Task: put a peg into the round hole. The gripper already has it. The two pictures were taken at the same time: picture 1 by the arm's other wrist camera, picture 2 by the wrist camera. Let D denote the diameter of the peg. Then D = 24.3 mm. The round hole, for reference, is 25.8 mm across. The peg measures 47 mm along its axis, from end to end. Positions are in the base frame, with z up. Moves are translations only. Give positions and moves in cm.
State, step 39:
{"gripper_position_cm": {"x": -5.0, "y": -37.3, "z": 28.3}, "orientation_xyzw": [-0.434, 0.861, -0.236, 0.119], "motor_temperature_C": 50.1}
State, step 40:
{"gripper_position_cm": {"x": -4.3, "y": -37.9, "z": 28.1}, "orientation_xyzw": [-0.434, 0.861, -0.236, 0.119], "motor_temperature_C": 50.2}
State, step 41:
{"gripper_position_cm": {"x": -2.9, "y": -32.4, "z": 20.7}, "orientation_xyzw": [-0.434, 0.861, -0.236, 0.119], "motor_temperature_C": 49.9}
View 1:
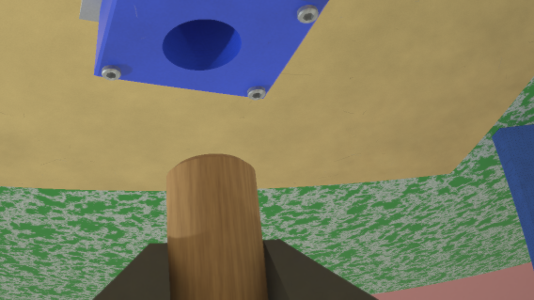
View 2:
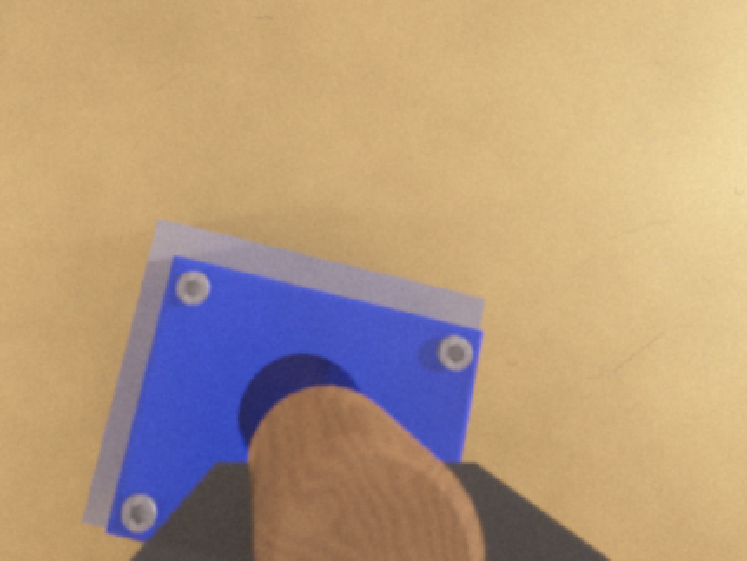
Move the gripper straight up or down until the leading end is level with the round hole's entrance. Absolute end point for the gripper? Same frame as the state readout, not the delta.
{"x": -2.9, "y": -32.4, "z": 16.2}
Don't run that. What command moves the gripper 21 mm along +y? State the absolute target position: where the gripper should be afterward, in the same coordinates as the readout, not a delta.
{"x": -2.9, "y": -30.3, "z": 20.7}
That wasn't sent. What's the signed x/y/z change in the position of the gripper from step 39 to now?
{"x": 2.1, "y": 4.9, "z": -7.6}
